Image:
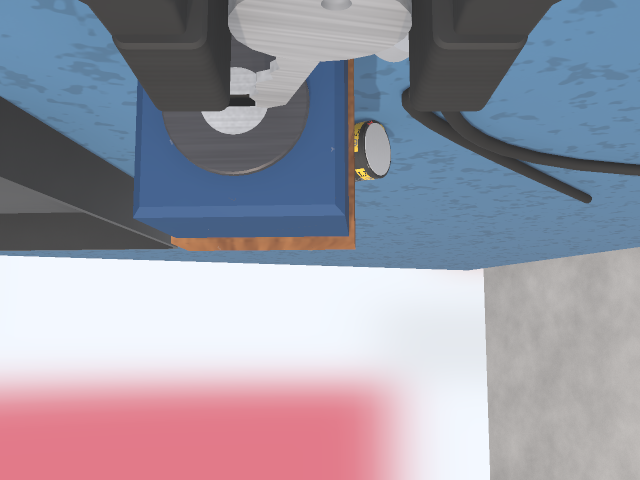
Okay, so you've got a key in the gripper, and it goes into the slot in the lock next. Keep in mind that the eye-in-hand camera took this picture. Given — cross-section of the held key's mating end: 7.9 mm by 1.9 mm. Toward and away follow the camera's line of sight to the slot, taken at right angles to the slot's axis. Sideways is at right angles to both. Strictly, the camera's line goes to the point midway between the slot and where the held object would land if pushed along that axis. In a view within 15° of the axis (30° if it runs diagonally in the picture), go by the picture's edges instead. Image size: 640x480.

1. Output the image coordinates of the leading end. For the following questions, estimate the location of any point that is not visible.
(262, 102)
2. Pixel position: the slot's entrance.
(234, 100)
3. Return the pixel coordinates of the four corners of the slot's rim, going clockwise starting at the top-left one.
(213, 95), (255, 94), (255, 106), (213, 107)
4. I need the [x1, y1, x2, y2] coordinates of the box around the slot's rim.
[213, 94, 255, 107]
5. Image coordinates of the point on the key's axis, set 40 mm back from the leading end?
(318, 18)
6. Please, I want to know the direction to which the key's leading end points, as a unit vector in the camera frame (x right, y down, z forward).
[-0.28, 0.10, 0.96]
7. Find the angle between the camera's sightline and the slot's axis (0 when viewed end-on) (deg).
22°
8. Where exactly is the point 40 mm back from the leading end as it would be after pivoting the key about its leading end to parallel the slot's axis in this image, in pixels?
(218, 8)
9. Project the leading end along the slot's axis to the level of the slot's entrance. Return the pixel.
(264, 105)
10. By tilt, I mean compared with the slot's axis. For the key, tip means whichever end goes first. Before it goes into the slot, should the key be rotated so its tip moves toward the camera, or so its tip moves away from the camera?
It should be rotated so its tip moves toward the camera.
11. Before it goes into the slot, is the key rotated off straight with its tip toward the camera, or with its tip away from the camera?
It's rotated with its tip away from the camera.
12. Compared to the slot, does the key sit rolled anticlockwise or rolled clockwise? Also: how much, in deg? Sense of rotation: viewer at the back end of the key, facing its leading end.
0°
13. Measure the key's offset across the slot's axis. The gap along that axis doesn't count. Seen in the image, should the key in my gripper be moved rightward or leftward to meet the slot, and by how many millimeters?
Leftward, 5 mm
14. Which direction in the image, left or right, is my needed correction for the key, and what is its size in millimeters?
Left, 5 mm
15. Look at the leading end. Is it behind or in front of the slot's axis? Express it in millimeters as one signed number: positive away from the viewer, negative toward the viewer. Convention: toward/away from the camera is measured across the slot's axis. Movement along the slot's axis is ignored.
-4
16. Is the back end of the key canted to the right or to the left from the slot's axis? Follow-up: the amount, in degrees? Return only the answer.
Right, 17°
